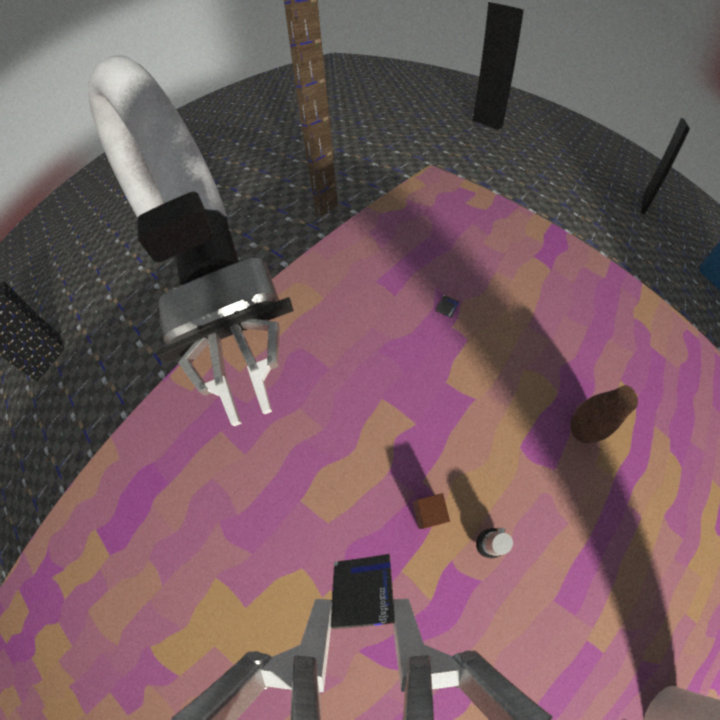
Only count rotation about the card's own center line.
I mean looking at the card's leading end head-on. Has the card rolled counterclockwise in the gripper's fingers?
no
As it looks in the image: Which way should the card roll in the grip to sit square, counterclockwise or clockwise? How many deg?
clockwise, 15 degrees
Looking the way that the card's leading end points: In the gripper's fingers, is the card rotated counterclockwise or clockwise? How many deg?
counterclockwise, 15 degrees
